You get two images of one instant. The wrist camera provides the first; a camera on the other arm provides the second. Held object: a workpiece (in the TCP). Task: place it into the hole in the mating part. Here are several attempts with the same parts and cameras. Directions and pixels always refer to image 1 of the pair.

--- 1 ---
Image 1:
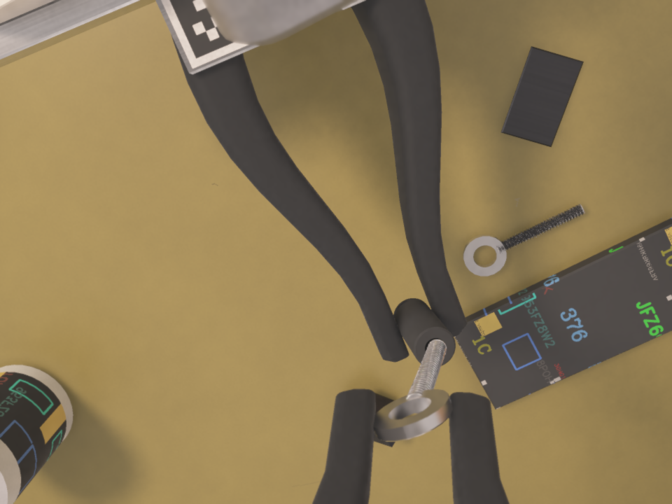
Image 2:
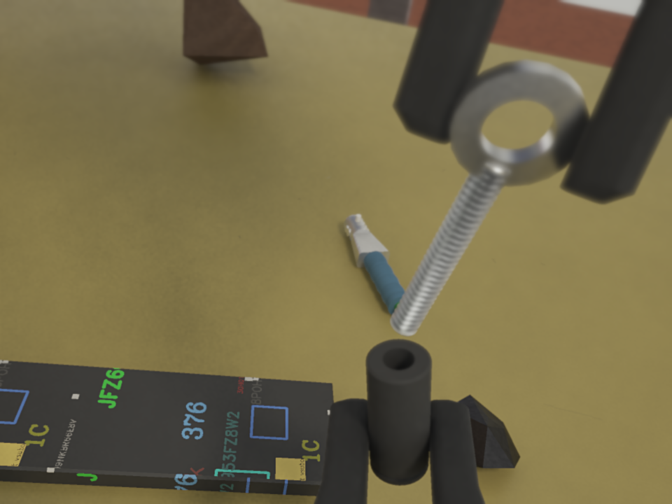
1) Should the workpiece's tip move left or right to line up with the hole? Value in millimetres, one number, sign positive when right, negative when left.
2.5
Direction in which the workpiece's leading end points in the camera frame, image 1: [0.27, -0.20, 0.94]
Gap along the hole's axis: 10.6 mm

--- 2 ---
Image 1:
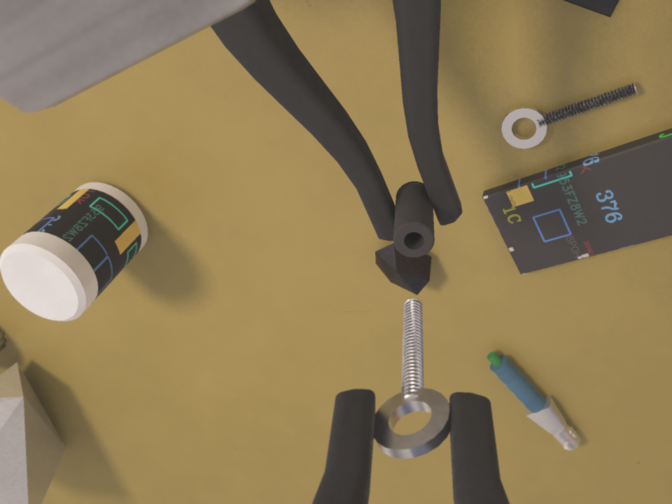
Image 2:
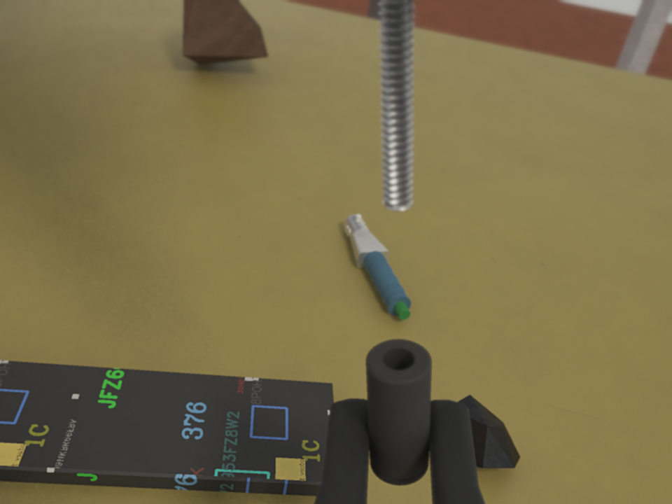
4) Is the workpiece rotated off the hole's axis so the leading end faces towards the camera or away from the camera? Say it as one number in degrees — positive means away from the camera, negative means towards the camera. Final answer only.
0
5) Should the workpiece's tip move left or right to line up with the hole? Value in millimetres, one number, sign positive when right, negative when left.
0.0
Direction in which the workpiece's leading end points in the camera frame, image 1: [0.10, -0.52, 0.85]
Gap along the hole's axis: 26.6 mm

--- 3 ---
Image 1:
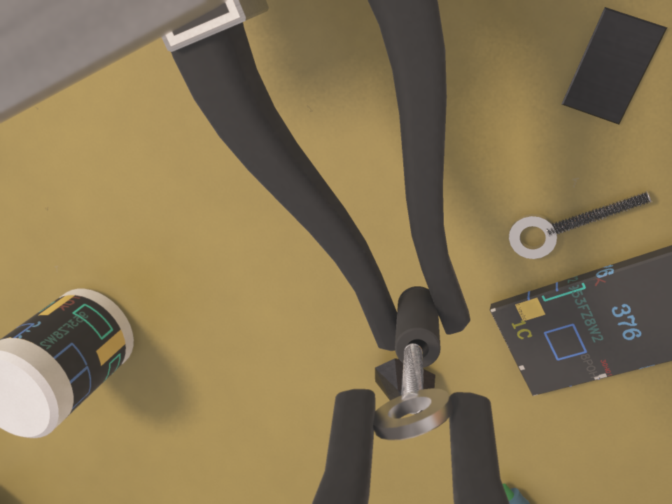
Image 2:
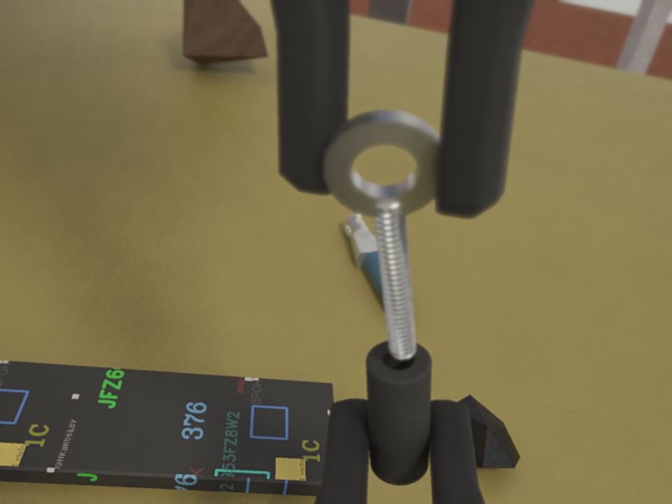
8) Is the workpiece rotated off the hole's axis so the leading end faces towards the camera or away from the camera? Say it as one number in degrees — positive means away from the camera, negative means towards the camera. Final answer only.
11
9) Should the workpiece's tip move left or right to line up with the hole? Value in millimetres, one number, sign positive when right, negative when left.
0.9
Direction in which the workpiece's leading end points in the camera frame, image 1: [0.12, -0.16, 0.98]
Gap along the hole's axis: 2.8 mm
